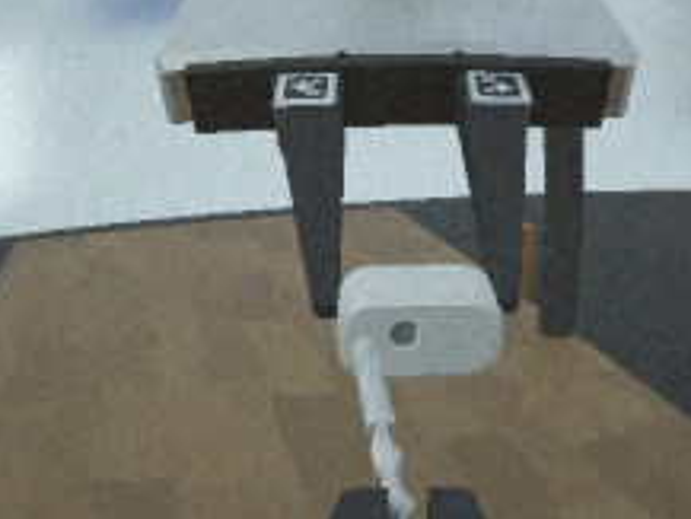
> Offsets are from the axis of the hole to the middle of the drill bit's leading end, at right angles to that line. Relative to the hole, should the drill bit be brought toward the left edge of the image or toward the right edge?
It should be brought toward the right edge.
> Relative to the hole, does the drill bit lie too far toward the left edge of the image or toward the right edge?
It lies too far toward the left edge.
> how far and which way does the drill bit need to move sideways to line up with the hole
8 mm right
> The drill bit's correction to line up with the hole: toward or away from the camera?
Away
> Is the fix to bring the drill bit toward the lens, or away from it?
Away from the lens, 4 mm.
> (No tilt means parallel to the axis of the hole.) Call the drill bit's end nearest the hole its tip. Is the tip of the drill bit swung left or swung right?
It's swung left.
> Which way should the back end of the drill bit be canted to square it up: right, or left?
It should be canted left.
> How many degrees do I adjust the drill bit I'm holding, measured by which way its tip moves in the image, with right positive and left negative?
6°
